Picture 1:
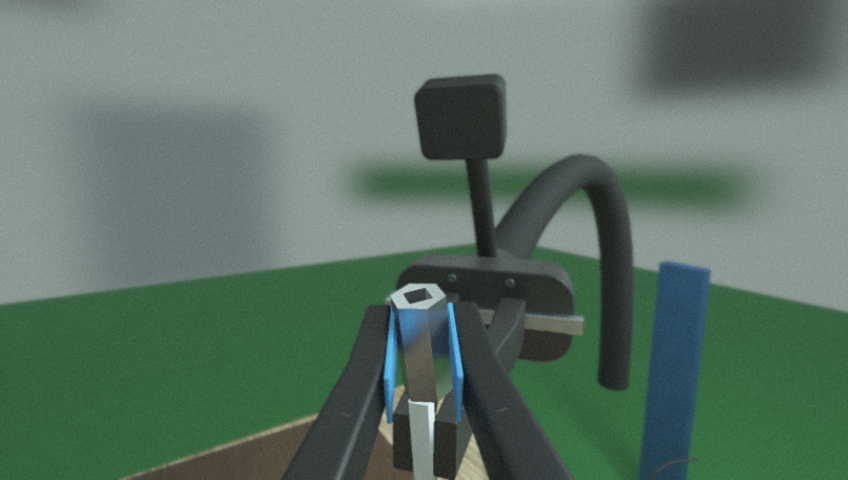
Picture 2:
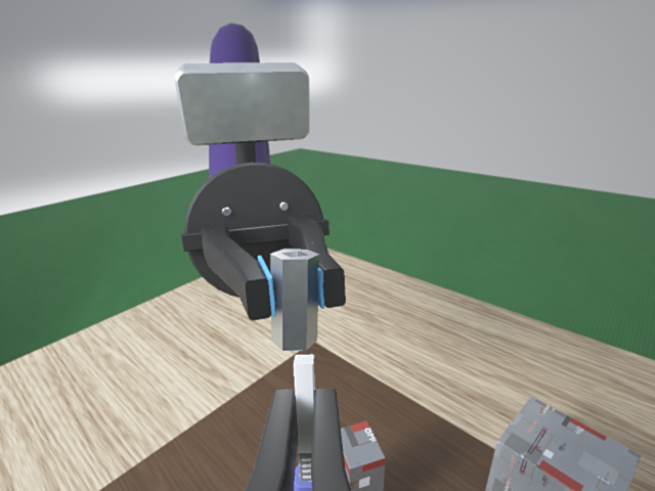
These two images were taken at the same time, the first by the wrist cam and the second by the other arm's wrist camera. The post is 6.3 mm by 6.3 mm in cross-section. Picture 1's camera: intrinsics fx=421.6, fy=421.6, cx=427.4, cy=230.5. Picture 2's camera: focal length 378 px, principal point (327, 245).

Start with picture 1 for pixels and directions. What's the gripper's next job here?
Tilt the held workpiece's rear end 3 deg to the right, pivoting on its leading end. Turn it 35 deg clockwise, as seen from its rear end. Shift the held workpiece 2.4 mm to the left and 2.5 mm away from the viewer. Then push it straight on.
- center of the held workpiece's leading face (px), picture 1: (428, 386)
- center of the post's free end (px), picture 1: (420, 396)
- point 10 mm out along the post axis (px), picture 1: (419, 370)
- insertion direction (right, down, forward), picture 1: [0.04, 0.93, 0.36]
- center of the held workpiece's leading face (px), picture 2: (294, 341)
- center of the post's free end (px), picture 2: (303, 359)
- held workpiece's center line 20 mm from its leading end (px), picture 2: (294, 285)
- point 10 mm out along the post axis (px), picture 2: (302, 332)
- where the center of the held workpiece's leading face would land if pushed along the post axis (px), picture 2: (295, 357)
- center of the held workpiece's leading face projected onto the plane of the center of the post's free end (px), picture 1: (429, 402)
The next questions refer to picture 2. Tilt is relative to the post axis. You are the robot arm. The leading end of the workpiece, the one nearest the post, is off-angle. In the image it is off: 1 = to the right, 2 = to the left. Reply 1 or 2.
2
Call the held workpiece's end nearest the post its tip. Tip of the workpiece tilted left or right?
Left
